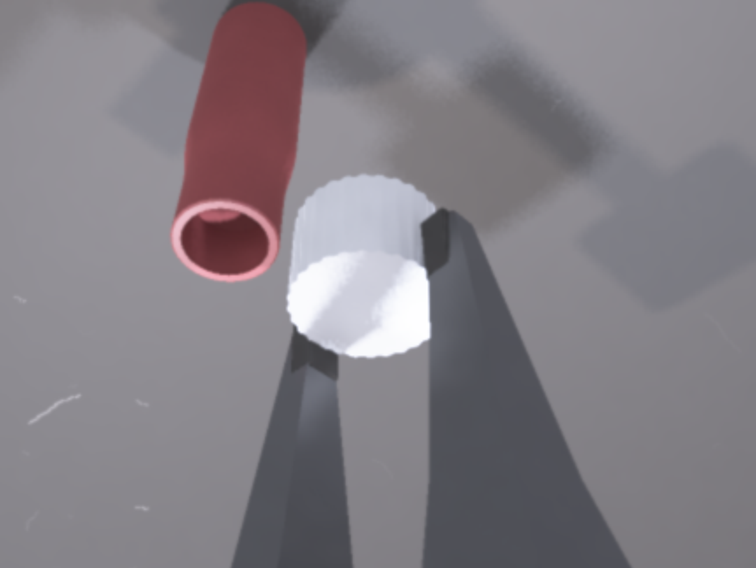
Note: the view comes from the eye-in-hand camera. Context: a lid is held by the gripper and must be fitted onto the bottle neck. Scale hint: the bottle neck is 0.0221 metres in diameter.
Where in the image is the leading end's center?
(367, 230)
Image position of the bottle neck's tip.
(224, 243)
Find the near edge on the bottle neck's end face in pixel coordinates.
(225, 202)
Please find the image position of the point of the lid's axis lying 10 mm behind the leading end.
(367, 268)
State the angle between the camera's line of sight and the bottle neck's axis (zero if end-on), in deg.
41.8
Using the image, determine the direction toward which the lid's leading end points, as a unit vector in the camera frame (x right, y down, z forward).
[0.05, -0.70, 0.71]
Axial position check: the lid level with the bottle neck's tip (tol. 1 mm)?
no
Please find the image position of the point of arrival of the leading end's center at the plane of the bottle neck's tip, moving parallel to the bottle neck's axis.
(367, 210)
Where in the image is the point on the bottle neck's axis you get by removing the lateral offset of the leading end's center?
(221, 263)
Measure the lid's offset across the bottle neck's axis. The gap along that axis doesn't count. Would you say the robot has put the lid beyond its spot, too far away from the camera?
No
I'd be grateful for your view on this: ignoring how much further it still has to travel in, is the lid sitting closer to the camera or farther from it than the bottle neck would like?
closer
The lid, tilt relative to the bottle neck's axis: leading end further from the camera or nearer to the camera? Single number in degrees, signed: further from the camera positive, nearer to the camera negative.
-2.8
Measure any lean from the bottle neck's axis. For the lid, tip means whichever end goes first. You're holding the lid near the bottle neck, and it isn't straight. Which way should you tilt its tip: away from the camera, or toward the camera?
away
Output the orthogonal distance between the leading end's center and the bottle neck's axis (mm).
30
